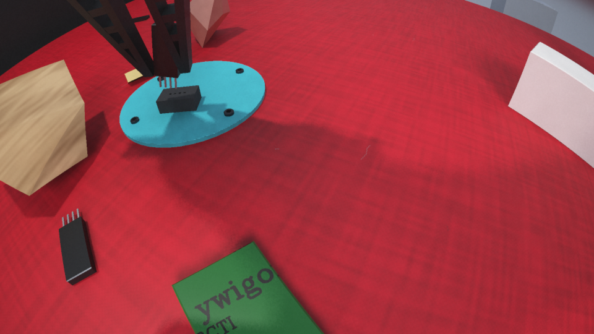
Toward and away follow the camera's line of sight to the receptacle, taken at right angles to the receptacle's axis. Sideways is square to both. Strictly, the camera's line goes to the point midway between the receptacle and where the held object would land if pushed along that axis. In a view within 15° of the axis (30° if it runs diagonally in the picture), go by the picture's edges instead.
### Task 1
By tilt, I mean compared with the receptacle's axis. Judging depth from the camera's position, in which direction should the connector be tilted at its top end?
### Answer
Away from the camera's position
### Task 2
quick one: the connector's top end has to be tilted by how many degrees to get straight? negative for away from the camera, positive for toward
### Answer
-6°
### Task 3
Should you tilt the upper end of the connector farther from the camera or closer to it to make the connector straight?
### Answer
farther
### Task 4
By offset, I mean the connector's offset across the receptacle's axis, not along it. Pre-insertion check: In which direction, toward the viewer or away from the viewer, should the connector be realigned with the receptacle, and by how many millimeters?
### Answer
Away from the viewer, 7 mm
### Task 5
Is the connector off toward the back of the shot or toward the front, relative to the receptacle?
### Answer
Toward the front
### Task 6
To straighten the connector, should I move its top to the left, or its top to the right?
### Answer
Top to the left
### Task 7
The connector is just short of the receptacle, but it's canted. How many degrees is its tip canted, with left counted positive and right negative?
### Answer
+10°
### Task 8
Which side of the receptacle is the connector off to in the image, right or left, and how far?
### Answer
Left, 3 mm
